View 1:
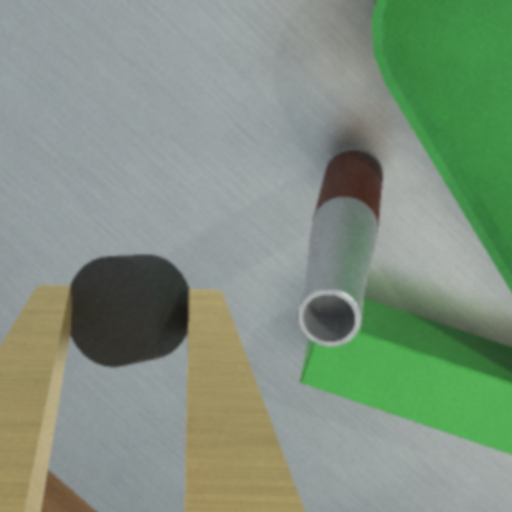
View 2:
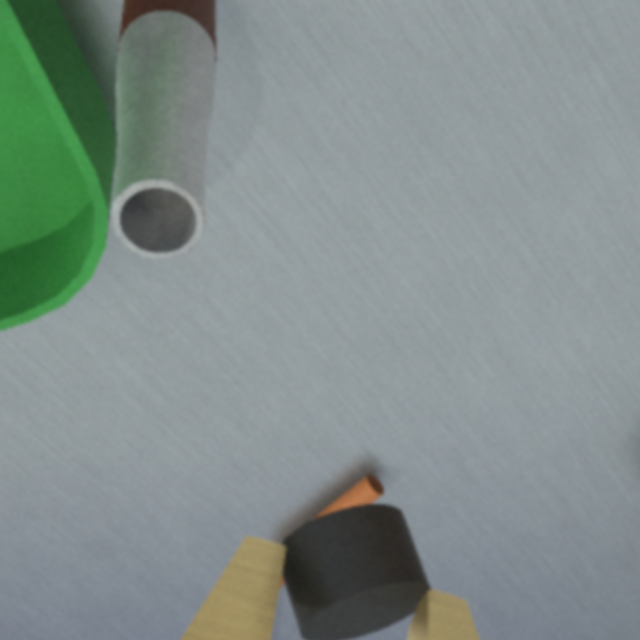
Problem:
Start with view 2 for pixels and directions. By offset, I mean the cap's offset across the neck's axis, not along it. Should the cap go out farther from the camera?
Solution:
No

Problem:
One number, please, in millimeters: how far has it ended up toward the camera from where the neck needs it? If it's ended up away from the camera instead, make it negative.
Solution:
-25.2 mm

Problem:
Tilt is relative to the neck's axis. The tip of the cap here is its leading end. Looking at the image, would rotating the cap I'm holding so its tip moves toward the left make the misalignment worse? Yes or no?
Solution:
Yes

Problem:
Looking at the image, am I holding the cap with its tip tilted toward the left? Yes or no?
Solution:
Yes

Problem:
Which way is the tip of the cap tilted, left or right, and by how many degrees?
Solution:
Left, 14 degrees

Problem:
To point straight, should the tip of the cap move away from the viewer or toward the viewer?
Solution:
away

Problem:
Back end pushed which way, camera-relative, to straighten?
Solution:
Toward the camera.

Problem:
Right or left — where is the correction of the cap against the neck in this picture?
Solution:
Left

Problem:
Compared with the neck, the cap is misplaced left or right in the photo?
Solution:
Right

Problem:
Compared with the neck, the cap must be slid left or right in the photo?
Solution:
Left
